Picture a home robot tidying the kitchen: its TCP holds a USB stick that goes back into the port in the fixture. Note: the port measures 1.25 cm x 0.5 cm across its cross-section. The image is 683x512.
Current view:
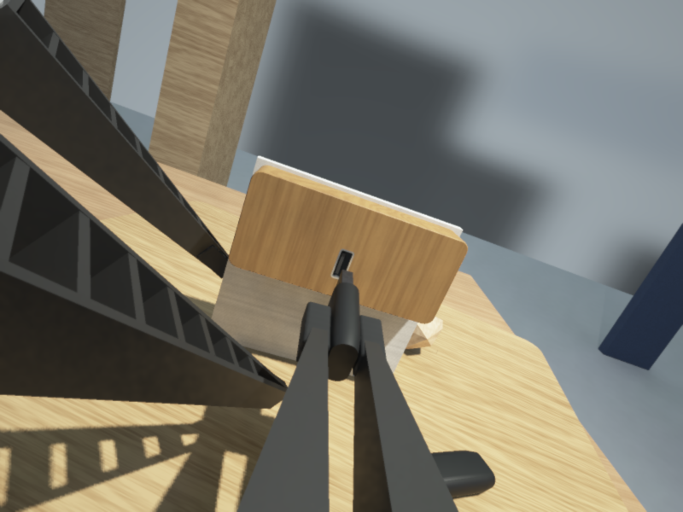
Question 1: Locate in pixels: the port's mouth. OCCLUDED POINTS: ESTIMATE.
[342, 264]

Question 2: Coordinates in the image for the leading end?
[343, 283]

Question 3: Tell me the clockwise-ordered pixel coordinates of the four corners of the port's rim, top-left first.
[341, 249], [353, 253], [342, 279], [331, 276]

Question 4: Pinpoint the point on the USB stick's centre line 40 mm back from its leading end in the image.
[340, 357]

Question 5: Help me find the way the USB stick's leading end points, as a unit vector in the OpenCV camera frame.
[0.02, -0.50, 0.87]

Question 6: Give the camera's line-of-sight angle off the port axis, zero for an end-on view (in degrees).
22°

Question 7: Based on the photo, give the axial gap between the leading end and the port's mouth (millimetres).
15.3 mm

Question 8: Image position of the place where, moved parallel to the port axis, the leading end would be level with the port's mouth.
[341, 268]

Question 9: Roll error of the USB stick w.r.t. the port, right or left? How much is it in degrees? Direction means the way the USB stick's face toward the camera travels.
left, 3°

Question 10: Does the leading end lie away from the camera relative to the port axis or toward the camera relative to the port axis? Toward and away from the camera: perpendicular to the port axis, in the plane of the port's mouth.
away

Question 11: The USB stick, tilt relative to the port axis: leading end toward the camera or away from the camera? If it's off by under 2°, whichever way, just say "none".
toward

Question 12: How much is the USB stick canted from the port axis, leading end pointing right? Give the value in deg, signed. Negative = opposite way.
5

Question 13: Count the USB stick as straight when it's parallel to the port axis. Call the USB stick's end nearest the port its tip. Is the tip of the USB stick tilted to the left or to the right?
The tip is tilted to the right.

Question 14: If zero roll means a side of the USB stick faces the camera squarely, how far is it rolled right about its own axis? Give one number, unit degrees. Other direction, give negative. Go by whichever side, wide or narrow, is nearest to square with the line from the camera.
16

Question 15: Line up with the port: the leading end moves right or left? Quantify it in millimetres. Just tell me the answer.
right, 0.7 mm

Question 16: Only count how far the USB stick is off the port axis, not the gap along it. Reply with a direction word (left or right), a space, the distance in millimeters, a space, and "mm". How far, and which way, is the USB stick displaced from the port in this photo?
left 0.7 mm
